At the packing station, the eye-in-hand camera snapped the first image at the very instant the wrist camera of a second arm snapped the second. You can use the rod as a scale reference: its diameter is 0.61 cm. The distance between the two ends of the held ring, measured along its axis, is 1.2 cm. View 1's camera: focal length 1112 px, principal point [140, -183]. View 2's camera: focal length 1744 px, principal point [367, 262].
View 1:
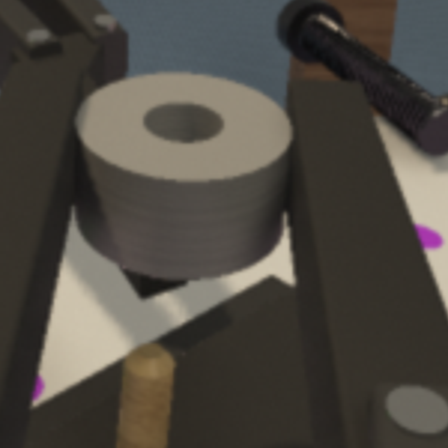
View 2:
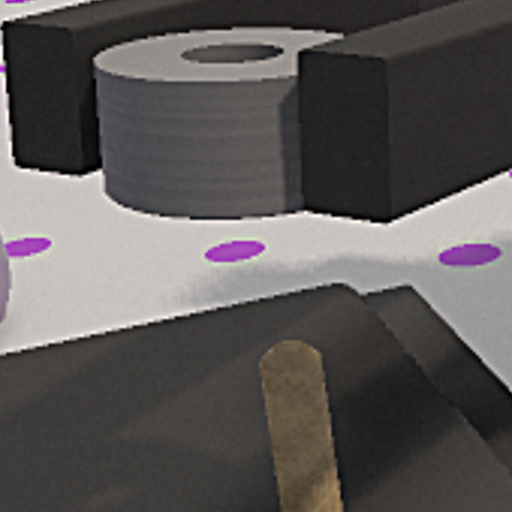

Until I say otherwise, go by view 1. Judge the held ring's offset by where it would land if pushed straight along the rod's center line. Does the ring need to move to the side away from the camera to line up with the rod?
No
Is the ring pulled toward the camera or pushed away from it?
pushed
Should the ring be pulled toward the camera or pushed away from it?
pulled
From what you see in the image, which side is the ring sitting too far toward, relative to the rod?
The right
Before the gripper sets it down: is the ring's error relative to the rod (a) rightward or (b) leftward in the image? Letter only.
a
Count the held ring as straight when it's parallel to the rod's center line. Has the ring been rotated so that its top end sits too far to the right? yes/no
no
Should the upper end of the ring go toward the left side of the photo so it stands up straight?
No
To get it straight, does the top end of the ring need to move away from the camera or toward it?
Away
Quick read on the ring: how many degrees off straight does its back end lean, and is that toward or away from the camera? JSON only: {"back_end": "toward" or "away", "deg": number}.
{"back_end": "toward", "deg": 5}
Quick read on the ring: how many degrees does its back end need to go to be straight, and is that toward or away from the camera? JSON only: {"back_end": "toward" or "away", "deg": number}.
{"back_end": "away", "deg": 5}
